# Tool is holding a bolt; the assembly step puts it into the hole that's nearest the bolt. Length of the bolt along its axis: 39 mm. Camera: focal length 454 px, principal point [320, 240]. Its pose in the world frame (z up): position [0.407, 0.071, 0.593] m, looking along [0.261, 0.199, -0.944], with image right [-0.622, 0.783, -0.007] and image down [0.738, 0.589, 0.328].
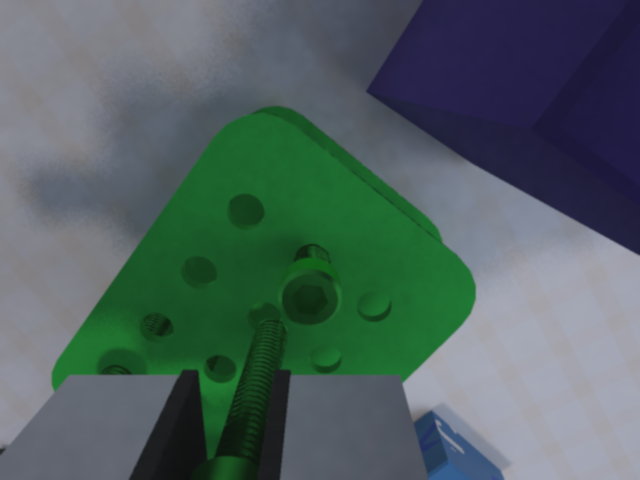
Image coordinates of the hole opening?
[264, 317]

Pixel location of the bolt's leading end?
[272, 331]

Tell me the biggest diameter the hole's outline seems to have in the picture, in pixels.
35

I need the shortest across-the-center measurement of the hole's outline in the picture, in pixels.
30

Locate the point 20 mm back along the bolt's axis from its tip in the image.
[252, 404]

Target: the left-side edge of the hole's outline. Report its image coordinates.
[247, 314]

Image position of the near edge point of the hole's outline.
[267, 302]

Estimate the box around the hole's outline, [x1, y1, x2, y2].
[246, 302, 281, 332]

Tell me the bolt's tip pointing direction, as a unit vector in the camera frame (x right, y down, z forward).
[0.04, -0.33, 0.94]

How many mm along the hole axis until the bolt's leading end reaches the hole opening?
1.2 mm

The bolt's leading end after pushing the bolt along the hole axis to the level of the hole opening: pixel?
[272, 327]

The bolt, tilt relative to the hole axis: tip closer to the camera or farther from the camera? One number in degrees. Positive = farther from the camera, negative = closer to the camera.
0

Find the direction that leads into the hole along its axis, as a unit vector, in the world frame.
[0.00, 0.00, -1.00]

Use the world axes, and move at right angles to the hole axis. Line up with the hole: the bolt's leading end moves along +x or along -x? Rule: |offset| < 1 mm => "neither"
neither

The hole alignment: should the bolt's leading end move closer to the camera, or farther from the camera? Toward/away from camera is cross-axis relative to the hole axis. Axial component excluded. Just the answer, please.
closer

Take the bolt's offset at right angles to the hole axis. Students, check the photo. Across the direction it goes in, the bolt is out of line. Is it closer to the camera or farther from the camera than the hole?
Farther

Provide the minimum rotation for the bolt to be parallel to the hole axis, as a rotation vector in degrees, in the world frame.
[-1, -1, 0]

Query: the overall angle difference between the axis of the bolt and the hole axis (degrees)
2

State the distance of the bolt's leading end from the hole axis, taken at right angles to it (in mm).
2.6
